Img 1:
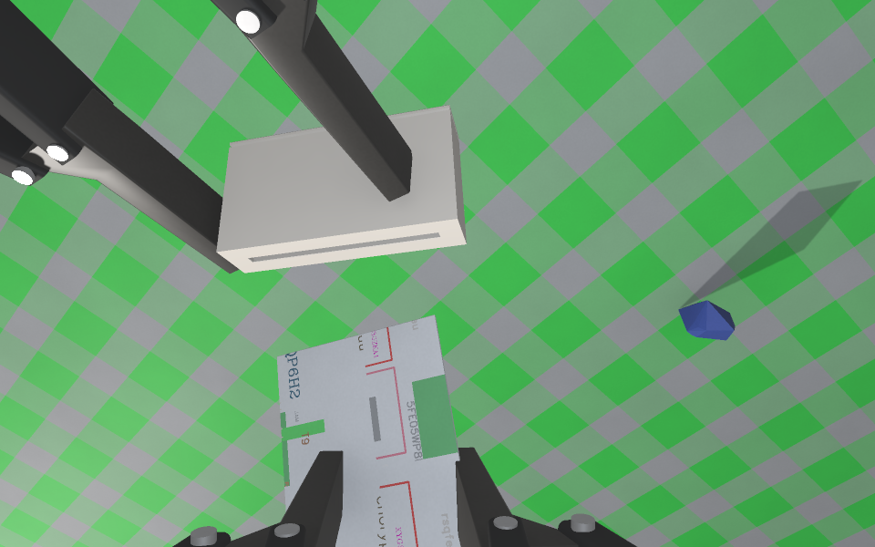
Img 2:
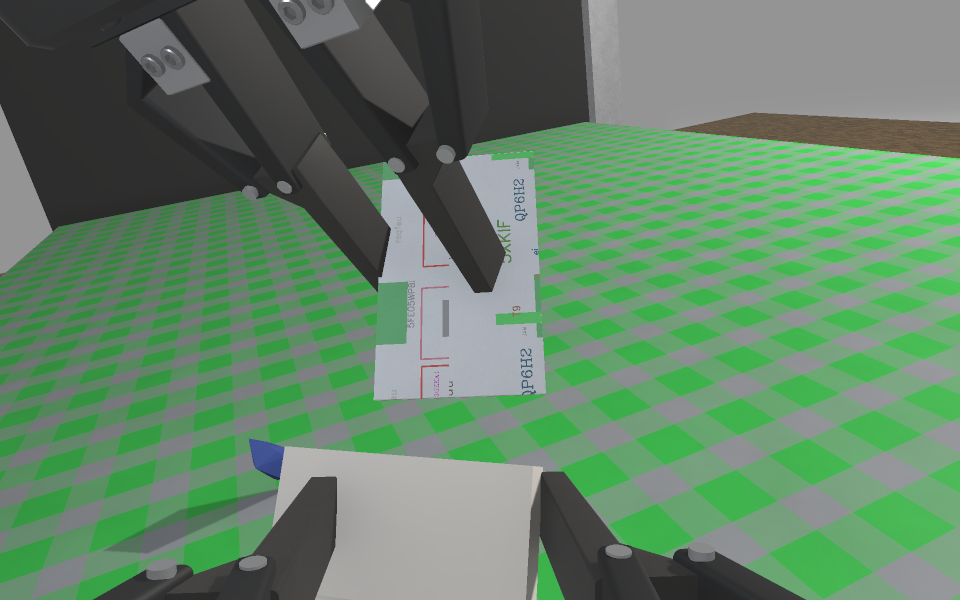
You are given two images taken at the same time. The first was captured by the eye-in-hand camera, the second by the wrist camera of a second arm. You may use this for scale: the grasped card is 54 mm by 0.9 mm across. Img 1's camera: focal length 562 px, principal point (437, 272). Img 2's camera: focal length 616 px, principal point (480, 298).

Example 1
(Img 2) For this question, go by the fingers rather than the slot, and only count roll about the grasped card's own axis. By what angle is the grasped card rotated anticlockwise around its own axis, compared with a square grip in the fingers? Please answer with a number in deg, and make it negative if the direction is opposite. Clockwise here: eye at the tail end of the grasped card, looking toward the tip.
23
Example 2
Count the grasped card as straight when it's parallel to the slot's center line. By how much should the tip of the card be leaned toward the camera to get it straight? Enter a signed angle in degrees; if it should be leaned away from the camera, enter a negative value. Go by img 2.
-5°
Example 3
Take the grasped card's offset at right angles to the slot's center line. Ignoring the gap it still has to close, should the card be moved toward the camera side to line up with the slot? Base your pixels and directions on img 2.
Yes
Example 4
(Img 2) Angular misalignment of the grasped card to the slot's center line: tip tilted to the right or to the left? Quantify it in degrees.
right, 5°
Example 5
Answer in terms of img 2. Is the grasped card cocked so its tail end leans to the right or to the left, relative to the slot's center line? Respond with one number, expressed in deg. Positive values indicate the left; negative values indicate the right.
5
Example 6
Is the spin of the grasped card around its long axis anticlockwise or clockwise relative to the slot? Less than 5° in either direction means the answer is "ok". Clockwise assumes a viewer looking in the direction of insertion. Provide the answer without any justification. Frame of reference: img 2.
anticlockwise
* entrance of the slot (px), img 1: (342, 248)
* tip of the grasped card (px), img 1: (353, 336)
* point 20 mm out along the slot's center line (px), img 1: (340, 315)
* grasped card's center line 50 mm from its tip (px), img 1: (372, 510)
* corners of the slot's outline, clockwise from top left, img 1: (248, 258), (438, 232), (440, 237), (253, 262)
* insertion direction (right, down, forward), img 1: [-0.05, -0.92, 0.40]
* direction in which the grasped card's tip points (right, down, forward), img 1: [-0.16, -0.91, 0.37]
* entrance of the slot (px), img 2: (412, 456)
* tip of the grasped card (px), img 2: (458, 397)
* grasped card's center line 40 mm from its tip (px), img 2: (458, 277)
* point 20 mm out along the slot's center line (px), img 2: (420, 382)
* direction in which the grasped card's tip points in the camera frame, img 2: [0.02, 0.94, -0.33]
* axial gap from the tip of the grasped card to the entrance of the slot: 19 mm
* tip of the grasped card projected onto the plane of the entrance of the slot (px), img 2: (453, 459)
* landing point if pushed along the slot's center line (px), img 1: (354, 279)
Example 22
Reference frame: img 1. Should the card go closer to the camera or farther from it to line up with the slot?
Closer
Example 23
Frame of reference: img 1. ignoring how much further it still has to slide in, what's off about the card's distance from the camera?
it's too far
